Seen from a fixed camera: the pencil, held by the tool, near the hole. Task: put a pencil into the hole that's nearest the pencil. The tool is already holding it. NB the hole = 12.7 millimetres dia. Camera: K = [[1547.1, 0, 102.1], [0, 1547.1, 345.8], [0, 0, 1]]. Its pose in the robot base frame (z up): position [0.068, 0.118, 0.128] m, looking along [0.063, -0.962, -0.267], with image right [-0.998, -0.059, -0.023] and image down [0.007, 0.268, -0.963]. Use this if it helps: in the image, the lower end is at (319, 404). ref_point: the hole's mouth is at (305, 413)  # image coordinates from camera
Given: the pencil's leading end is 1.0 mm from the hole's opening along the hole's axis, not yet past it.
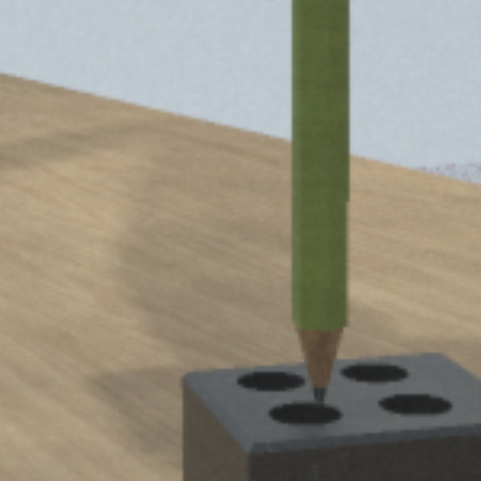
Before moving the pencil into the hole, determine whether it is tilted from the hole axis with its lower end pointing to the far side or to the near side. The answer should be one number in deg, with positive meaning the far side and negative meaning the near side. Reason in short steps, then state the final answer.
If it were straight, the pencil would be seen about 72° from end-on
It's seen about 73° from end-on
Its back end leans 73 - 72 = 1° to the far side, so its lower end points to the near side
=> -1
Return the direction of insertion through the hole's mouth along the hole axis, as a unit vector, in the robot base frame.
[0.00, 0.00, -1.00]
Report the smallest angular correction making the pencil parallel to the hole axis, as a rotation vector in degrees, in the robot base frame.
[0, -1, 0]
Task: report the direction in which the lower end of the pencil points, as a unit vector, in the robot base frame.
[-0.01, 0.01, -1.00]
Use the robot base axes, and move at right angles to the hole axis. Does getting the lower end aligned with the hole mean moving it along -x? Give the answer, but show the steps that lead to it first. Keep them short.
Move right ≈ -2.5 mm, along [-1.00, 0.07, 0.00]
Move to the far side ≈ -2.0 mm, along [-0.07, -1.00, 0.00]
x: -2.5 × -1.0 + -2.0 × -0.07 = 2.6 mm
=> No
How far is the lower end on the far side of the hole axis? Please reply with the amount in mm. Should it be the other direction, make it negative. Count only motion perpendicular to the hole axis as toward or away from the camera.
2.0
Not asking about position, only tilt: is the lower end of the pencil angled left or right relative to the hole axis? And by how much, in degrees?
Right, 1°
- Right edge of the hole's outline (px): (342, 414)
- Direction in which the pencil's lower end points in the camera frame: [0.03, 0.96, 0.26]
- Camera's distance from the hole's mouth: 26.7 cm
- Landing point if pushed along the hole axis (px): (319, 410)
